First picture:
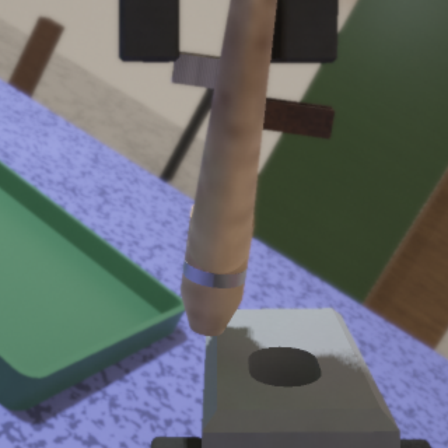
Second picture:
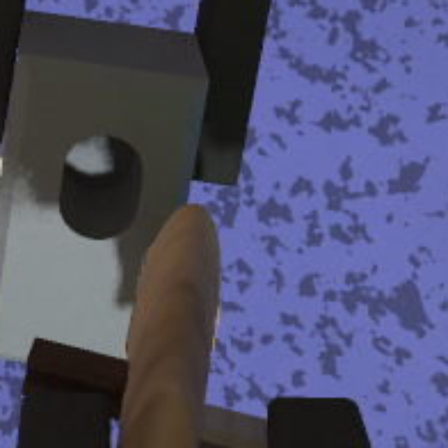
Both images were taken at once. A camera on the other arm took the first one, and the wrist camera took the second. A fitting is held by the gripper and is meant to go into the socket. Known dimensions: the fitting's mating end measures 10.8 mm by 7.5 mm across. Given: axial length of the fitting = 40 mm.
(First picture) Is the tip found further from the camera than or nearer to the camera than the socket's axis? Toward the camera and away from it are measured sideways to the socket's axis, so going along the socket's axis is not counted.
Further

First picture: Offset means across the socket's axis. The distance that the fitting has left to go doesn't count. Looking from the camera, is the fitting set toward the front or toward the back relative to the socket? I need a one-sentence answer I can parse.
It is set toward the back.

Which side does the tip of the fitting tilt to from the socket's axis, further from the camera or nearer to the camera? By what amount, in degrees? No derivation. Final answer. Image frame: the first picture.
Further, 7.0°

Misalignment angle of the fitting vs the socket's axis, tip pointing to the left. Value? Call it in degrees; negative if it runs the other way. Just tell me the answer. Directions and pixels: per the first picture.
+9.0

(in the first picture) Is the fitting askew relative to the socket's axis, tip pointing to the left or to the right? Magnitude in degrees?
Left, 9.0°
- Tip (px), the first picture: (206, 324)
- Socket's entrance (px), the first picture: (283, 365)
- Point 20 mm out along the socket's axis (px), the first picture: (281, 190)
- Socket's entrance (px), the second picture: (100, 187)
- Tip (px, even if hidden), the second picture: (179, 271)
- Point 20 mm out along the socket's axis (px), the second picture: (105, 294)
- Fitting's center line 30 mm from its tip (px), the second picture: (160, 421)
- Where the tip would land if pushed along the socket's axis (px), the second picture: (177, 257)
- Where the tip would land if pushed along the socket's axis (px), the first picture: (207, 345)

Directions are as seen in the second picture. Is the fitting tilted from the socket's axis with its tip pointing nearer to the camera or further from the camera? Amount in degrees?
Further, 9.3°

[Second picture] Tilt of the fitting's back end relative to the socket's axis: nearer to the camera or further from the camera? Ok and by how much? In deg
Nearer, 9.3°
